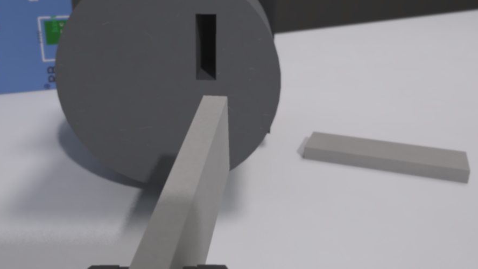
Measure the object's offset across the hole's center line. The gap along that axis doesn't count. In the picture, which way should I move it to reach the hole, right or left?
left
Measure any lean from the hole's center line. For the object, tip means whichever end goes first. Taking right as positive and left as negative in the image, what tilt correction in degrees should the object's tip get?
-6°
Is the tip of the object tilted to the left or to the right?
The tip is tilted to the right.
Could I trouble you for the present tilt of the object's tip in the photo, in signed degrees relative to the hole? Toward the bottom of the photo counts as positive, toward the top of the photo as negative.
-10°
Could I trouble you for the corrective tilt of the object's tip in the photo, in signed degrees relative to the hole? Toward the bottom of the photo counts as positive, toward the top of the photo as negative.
+10°
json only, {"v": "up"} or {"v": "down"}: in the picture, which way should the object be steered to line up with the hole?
{"v": "up"}
